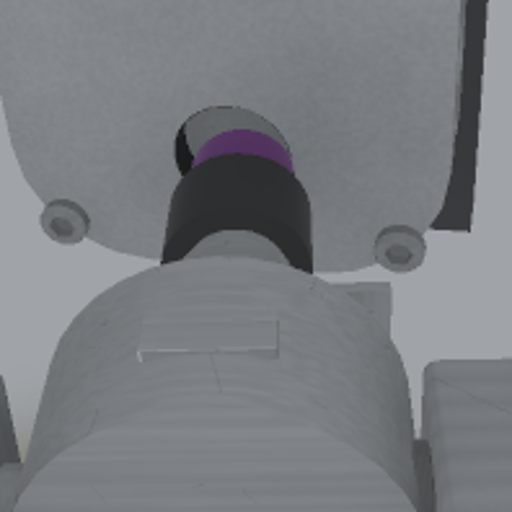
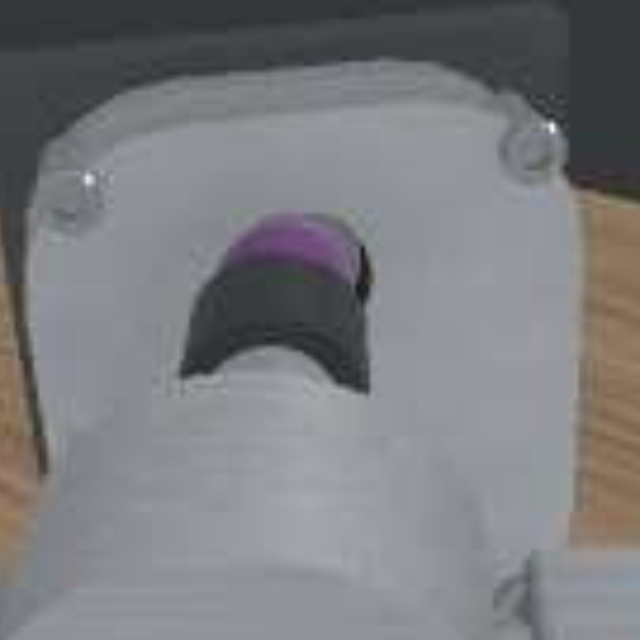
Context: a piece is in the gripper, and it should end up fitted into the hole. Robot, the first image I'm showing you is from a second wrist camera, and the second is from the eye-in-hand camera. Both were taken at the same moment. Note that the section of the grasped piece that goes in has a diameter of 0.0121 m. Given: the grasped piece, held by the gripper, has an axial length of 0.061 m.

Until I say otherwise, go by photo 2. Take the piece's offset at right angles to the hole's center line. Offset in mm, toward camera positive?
1.4 mm
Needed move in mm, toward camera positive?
-1.4 mm
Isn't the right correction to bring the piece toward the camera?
No
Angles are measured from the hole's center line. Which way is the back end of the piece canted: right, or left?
It's canted left.
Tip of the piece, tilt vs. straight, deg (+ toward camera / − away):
2°
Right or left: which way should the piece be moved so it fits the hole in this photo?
right
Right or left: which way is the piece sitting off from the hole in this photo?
left
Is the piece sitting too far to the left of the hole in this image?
Yes
